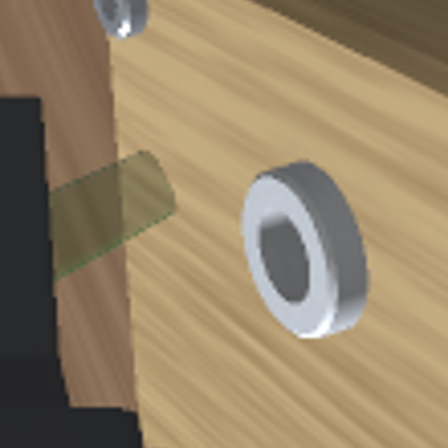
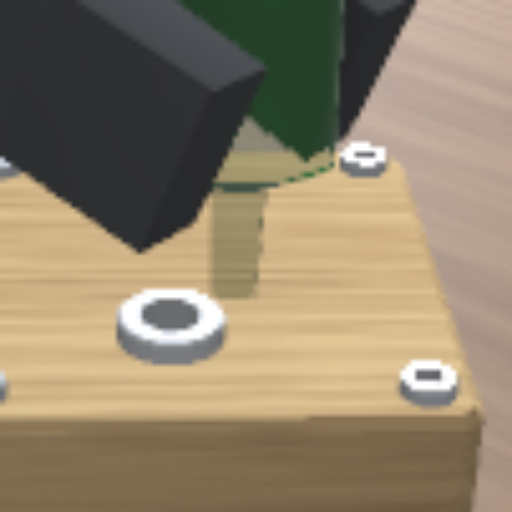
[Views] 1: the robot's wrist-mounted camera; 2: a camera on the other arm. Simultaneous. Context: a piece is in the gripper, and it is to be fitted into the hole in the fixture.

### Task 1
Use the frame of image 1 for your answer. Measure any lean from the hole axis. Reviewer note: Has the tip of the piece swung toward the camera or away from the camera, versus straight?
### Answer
The tip has swung 7.1° toward the camera.

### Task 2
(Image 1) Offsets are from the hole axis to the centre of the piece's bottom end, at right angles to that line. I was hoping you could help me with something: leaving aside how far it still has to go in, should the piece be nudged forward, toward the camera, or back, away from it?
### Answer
forward

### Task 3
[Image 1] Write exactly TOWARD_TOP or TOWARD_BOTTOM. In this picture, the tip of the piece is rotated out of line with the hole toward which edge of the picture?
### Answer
TOWARD_TOP

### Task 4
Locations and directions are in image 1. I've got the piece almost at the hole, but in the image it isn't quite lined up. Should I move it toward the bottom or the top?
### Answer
bottom

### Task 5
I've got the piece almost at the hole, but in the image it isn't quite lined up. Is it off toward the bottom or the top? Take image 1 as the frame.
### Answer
top

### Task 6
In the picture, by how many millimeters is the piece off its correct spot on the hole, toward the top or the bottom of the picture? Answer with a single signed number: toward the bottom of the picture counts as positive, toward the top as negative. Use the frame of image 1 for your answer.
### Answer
-7 mm
